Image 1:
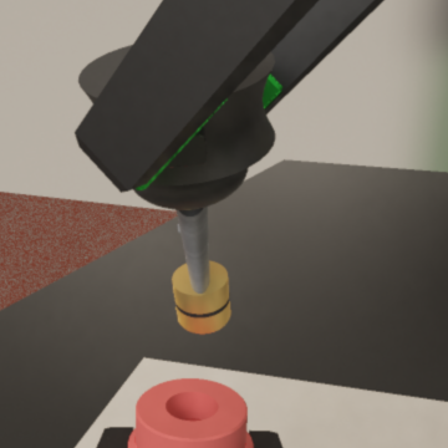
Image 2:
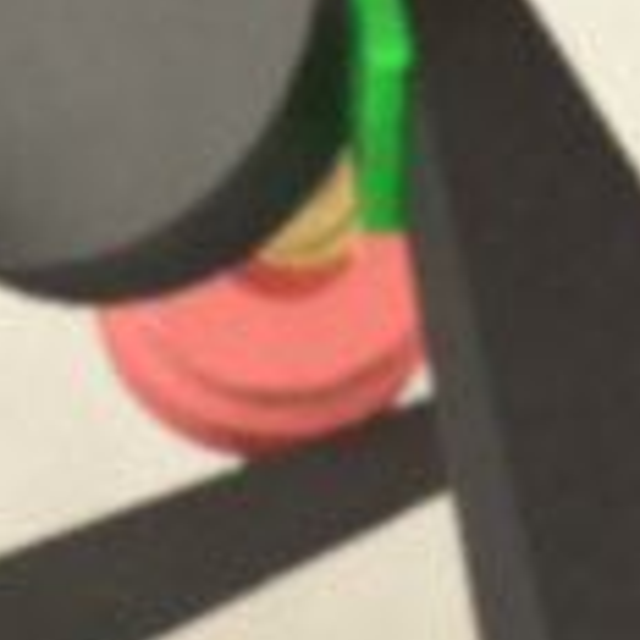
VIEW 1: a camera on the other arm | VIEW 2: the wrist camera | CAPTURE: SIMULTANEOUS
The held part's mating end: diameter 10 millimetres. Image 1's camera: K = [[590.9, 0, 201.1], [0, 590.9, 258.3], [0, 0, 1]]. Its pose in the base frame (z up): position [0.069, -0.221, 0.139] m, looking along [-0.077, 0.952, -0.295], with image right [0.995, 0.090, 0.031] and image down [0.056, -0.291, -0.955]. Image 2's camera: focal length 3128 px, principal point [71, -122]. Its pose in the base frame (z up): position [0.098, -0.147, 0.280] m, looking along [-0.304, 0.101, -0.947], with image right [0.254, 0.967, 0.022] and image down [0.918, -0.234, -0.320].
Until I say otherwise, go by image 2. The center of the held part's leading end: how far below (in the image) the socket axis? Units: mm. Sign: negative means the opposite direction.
2.0
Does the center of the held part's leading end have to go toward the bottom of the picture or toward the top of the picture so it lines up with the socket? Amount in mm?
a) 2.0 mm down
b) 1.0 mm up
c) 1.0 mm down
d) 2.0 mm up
d
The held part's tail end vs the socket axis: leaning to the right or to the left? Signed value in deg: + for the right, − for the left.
-20
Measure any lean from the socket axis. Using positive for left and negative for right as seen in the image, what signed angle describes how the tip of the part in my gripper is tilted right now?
-20°
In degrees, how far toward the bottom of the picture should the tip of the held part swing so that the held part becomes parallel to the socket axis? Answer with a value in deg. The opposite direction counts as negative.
0
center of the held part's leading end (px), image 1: [204, 316]
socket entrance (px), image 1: [191, 405]
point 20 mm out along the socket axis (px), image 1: [194, 313]
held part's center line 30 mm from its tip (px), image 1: [188, 174]
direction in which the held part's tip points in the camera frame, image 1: [0.09, 0.80, 0.60]
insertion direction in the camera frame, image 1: [-0.03, 0.95, 0.32]
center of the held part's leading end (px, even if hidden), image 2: [305, 186]
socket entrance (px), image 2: [283, 222]
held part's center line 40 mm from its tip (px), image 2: [84, 17]
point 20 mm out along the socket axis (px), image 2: [304, 153]
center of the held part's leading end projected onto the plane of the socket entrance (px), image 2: [284, 251]
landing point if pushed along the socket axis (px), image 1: [201, 407]
